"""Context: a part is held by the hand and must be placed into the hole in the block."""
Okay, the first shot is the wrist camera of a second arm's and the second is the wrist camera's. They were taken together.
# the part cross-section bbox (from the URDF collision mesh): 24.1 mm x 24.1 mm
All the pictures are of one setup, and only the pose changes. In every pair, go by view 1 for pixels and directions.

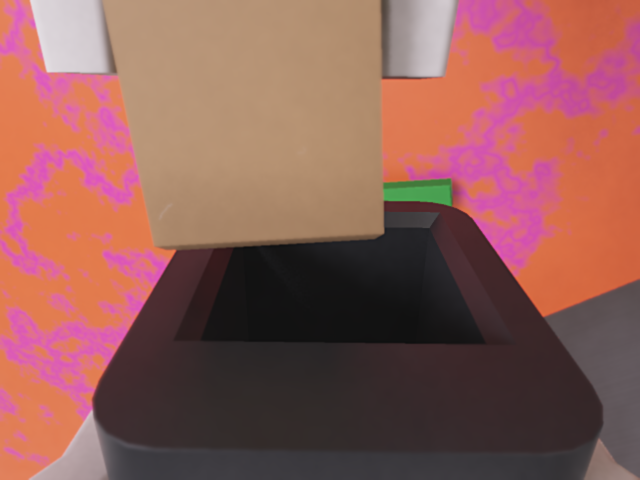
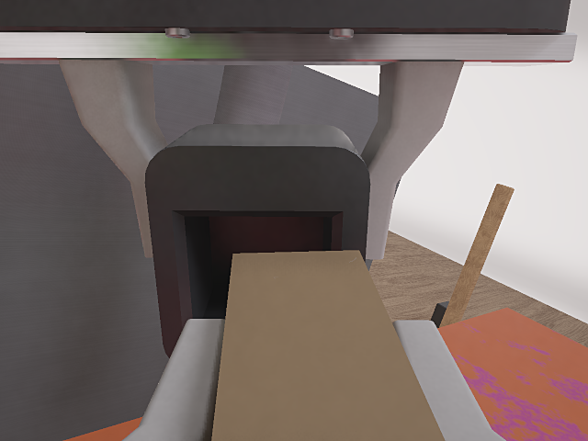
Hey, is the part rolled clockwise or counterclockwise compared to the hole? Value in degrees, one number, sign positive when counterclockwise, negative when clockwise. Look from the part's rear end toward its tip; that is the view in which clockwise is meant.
0

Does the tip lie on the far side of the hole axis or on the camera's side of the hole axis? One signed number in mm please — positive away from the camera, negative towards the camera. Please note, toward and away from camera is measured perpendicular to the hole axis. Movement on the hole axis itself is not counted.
-0.6

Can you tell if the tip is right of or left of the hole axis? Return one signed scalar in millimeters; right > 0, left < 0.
-8.1

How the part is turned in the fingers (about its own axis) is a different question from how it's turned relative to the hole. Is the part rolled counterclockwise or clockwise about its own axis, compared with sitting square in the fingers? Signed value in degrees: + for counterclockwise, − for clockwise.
0

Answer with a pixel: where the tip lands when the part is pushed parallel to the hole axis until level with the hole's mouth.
(279, 262)

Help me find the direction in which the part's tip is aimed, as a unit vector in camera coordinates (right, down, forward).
[0.06, 0.93, 0.37]

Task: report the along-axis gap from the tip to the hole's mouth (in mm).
7.7 mm

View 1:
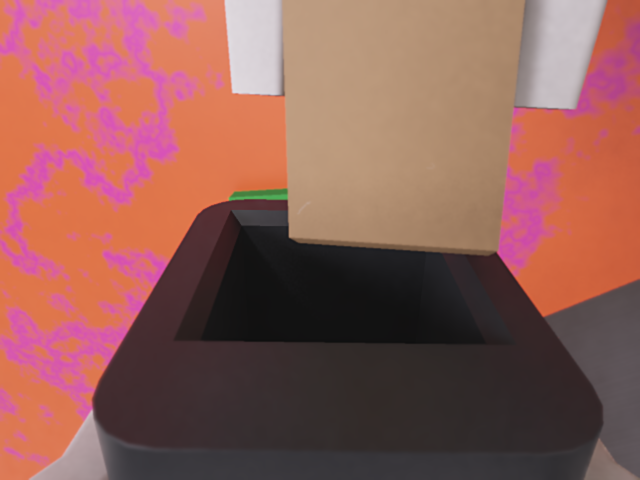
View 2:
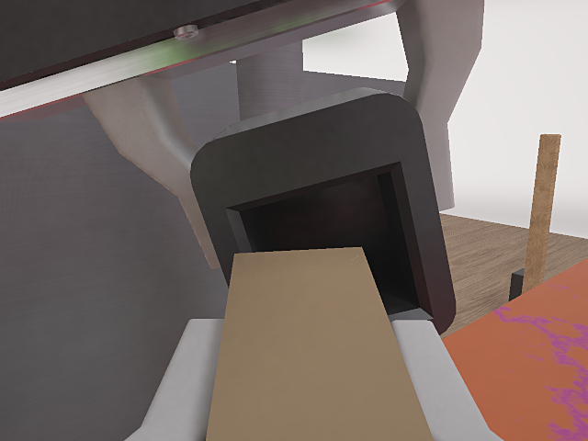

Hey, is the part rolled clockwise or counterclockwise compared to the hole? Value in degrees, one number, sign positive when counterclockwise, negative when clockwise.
-14

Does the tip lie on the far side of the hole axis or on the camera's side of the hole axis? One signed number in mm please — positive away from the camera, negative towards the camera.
4.7

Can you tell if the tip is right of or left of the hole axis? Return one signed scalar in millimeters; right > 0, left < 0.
7.7

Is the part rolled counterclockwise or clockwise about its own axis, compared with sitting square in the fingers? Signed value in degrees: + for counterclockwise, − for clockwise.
2

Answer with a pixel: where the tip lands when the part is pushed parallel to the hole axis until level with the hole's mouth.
(395, 249)

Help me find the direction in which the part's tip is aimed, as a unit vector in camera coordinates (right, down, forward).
[0.01, 0.95, 0.30]

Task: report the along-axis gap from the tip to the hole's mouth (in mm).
4.1 mm

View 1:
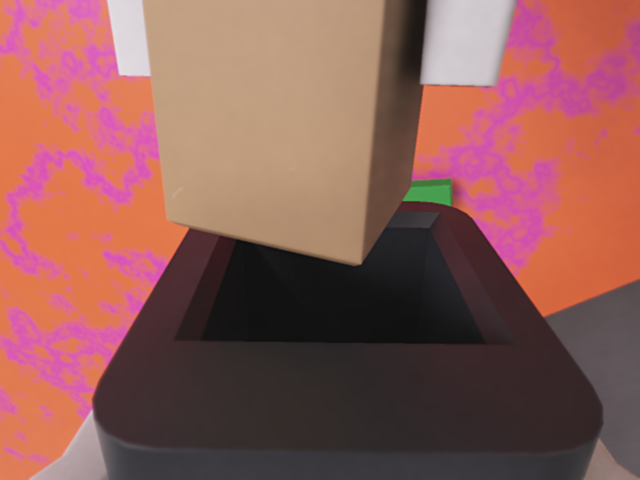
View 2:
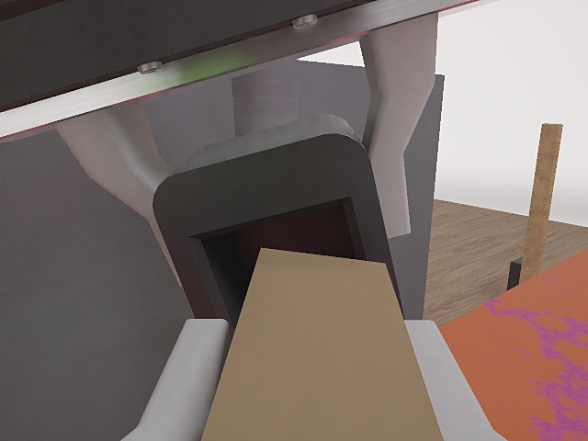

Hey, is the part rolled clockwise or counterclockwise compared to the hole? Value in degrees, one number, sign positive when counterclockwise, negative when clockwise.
-22

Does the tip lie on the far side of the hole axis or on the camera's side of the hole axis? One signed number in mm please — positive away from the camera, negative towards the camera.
1.2

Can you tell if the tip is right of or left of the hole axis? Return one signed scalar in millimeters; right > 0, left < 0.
-5.3

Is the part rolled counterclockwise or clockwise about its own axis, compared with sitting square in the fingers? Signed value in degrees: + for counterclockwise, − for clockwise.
-6

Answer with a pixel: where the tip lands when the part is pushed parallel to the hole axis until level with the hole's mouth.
(300, 256)

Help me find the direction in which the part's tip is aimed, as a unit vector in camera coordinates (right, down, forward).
[-0.04, 0.89, 0.45]

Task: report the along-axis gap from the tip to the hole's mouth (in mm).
7.1 mm

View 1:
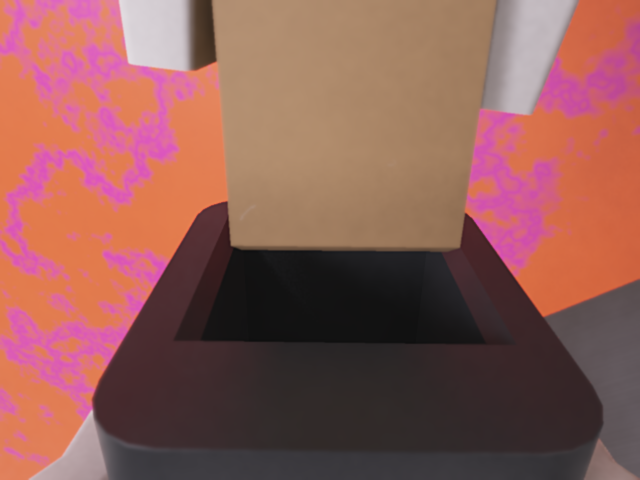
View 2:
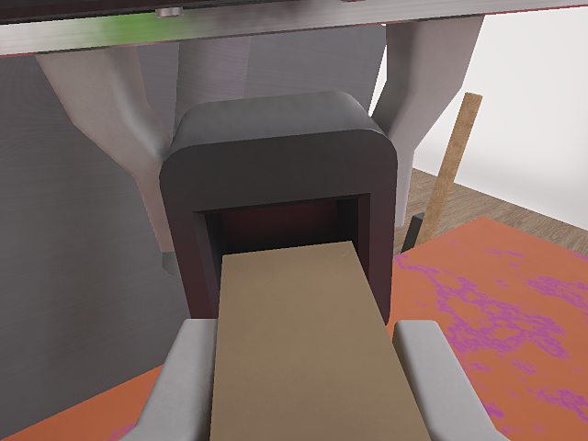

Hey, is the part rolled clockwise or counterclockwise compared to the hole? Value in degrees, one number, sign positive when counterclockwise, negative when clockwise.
0

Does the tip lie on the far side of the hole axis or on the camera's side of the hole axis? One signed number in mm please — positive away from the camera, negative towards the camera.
-0.4

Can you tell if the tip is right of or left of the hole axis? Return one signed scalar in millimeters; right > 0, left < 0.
0.0

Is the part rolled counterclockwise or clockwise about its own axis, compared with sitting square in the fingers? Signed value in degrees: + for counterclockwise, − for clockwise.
4

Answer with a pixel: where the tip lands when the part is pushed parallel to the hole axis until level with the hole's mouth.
(339, 262)

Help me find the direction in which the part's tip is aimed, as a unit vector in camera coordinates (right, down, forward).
[-0.01, 0.91, 0.42]

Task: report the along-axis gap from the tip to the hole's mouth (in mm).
7.5 mm

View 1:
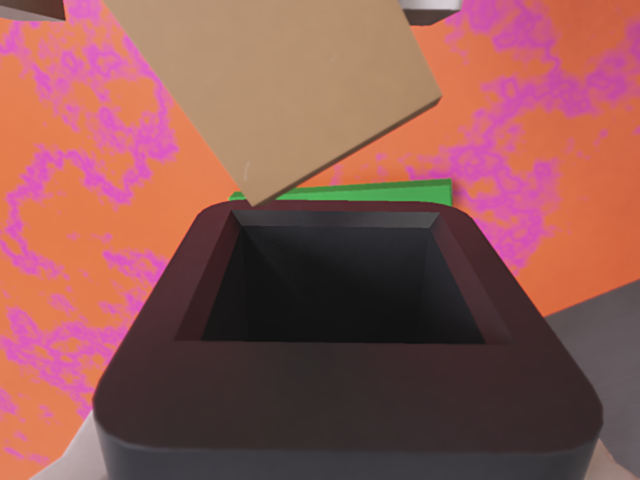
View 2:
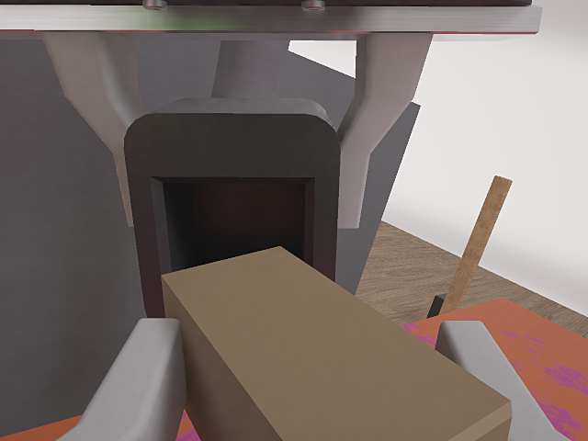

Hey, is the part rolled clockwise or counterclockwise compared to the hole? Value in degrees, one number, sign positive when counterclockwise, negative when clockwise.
0

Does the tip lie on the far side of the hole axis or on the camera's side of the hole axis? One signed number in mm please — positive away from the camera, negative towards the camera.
5.7

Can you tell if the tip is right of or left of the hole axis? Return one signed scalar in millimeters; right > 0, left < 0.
-0.2

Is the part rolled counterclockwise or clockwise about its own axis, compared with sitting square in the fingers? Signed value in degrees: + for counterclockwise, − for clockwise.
0

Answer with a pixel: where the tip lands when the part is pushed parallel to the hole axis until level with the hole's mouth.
(338, 242)

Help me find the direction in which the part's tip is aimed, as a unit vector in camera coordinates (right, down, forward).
[0.52, 0.76, 0.38]

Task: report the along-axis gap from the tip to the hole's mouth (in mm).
16.3 mm

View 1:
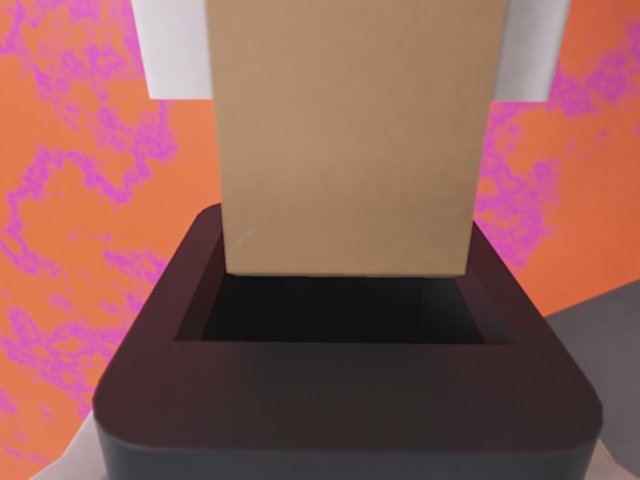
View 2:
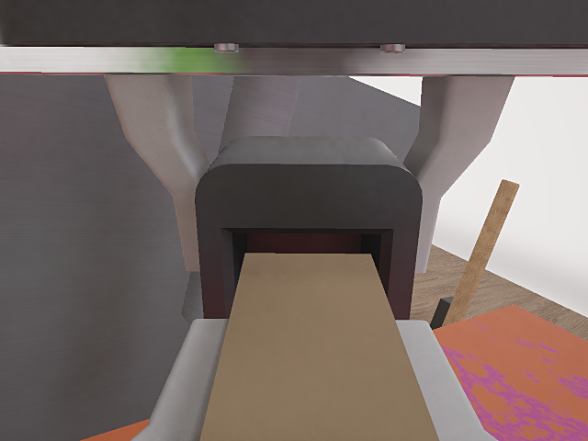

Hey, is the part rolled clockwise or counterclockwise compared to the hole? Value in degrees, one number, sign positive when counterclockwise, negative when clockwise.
0

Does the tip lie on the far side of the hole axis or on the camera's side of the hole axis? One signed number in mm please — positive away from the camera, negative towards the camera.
-3.3

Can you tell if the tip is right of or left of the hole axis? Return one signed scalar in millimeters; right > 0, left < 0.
0.1

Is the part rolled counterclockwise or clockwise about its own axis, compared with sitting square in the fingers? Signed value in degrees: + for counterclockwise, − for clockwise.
0

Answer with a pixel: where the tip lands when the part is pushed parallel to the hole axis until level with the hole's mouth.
(339, 272)

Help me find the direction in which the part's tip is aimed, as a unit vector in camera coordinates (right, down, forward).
[-0.01, 0.91, 0.42]

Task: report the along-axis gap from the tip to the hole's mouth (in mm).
5.9 mm
